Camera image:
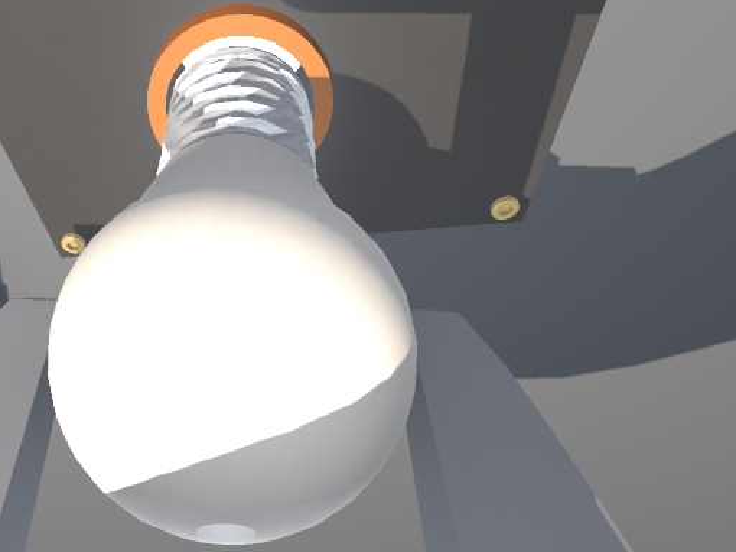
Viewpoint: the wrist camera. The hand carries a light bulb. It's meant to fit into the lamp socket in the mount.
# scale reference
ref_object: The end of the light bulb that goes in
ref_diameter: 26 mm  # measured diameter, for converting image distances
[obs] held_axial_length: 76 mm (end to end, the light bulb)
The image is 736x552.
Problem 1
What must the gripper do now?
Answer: It's lined up and straight, so slide it straight in.
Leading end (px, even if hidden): (239, 113)
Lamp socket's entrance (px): (239, 112)
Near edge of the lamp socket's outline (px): (242, 36)
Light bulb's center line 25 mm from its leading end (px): (236, 204)
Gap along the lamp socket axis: 0.2 mm
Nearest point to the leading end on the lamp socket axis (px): (239, 112)
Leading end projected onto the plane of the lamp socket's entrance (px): (239, 112)
